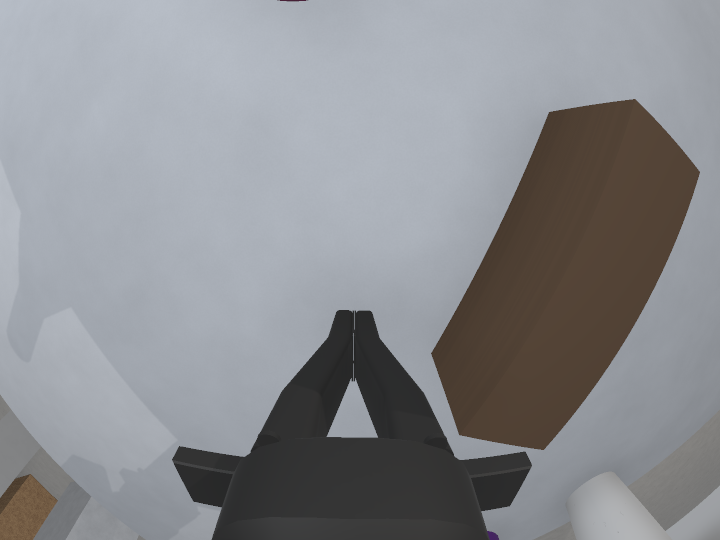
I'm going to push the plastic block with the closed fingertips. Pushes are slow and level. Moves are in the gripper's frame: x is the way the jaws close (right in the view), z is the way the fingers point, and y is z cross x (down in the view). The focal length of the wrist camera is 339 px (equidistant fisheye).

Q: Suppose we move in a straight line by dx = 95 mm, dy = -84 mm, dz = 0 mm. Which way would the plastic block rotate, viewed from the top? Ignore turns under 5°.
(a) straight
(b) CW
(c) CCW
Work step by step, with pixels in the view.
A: The push goes from (353, 332) to (569, 158).
In the view, it goes mostly right.
The center of mass is at (562, 275). Projected to the push's height, it's at (542, 263).
The push's line passes above the center of mass.
Pushing right, above the center of mass, turns it clockwise.
Answer: b

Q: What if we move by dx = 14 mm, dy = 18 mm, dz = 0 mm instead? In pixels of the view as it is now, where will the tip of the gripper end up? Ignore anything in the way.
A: (383, 364)
